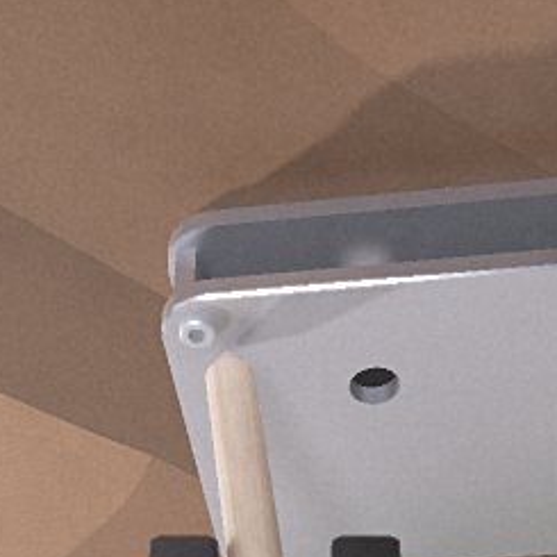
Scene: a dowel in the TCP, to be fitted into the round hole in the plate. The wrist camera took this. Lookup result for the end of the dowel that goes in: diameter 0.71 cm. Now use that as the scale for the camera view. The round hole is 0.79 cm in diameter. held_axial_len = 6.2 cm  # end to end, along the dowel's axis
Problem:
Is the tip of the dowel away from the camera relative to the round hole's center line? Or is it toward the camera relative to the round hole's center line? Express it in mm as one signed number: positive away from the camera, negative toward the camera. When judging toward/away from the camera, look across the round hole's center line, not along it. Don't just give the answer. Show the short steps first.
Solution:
Tip at (227, 355), round hole at (374, 386)
Gap along the axis ≈ 1.1 mm
Pushed straight in, it lands at (227, 349)
Its miss has a component of 40.8 px toward the camera
Scale that way ≈ 4.89 px/mm
Offset = 40.8 / 4.89 = 8.3 mm
So: -8.3
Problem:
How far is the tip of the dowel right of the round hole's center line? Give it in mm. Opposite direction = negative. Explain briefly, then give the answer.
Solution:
Tip at (227, 355), round hole at (374, 386)
Gap along the axis ≈ 1.1 mm
Pushed straight in, it lands at (227, 349)
Its miss has a component of 146.3 px left
Scale that way ≈ 6.68 px/mm
Offset = 146.3 / 6.68 = 21.9 mm
So: -21.9
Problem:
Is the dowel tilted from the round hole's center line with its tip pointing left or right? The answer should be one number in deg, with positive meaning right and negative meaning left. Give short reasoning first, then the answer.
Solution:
Tip at (227, 355)
30 mm back along its center line: (249, 518)
If it were straight, that would be at (221, 519)
The difference has a component of 28.2 px right
At about 7.68 px/mm, that's 28.2 / 7.68 = 3.7 mm
Its tail end leans asin(3.7 / 30) = 7° that way, so its tip points left
So: -7
